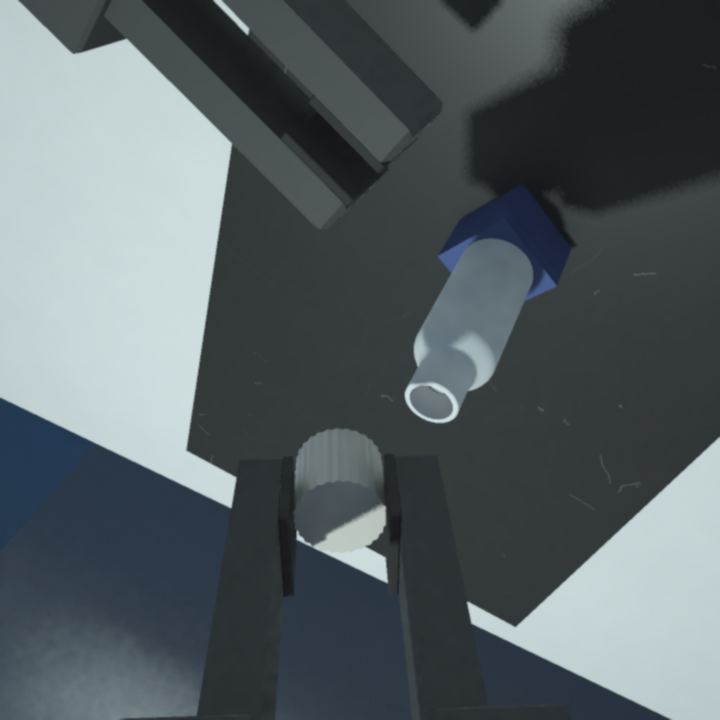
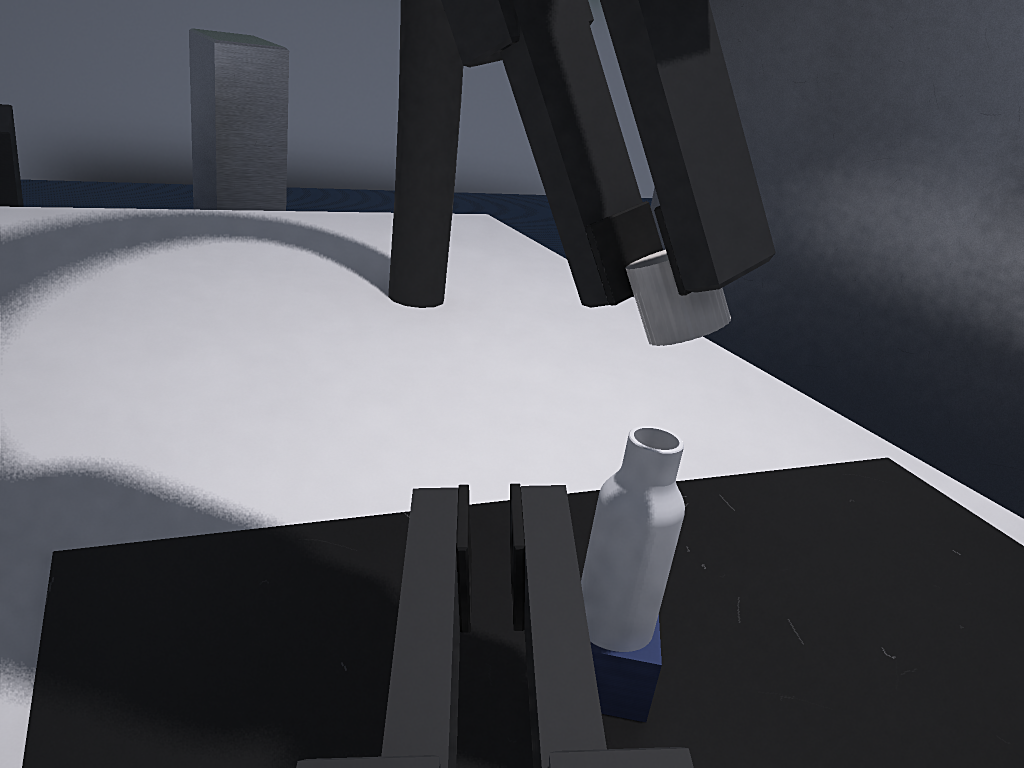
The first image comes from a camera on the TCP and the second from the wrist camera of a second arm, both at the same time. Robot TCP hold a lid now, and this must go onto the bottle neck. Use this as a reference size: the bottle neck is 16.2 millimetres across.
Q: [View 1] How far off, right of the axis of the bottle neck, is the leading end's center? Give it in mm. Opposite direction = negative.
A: -14.0

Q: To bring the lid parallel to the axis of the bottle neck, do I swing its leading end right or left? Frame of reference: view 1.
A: Right

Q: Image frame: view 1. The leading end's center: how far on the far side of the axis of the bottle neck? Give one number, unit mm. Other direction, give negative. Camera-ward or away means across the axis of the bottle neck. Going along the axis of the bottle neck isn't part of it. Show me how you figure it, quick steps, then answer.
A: View 1: leading end at (339,463), bottle neck at (431,402)
View 2: leading end at (689,330), bottle neck at (656,438)
Let g be the gap along the axis, d the offset away from view 1's camera, and s the offset to the right in view 1
s ≈ -14.0 mm
In view 1 it looks 23.4 mm out along the axis: 0.75 g + 0.66 d + 0.03 s = 23.4
In view 2 it looks 1.8 mm across the axis (right is positive): 0.8 d - 0.6 s = 1.8
Solving: g = 39.0 mm, d = -8.2 mm
=> -8.2

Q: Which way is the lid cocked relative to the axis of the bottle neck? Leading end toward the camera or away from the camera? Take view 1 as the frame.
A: Away
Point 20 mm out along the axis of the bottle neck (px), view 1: (406,452)
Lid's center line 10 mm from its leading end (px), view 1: (339,489)
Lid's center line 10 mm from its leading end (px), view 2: (678,292)
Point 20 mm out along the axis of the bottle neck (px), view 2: (671,375)
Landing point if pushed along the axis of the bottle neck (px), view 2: (657,465)
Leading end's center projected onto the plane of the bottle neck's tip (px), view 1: (396,362)

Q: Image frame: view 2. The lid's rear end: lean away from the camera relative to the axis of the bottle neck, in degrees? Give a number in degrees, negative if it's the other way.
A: +3

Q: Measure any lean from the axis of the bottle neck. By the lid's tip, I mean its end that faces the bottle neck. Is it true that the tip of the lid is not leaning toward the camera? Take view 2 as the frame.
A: No
